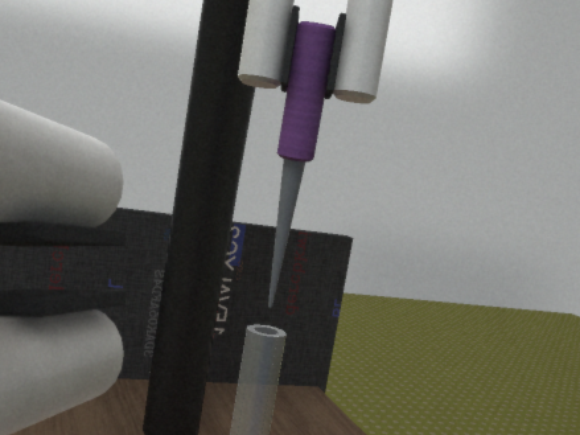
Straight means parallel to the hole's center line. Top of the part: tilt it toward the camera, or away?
Away
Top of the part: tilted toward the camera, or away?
Toward
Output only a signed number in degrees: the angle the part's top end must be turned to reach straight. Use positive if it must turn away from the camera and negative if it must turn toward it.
7
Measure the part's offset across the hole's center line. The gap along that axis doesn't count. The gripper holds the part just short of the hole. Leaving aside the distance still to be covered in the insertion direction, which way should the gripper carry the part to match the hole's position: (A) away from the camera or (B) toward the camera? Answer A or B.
A
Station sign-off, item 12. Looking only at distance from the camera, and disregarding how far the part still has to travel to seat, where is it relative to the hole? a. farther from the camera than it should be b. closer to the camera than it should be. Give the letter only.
b
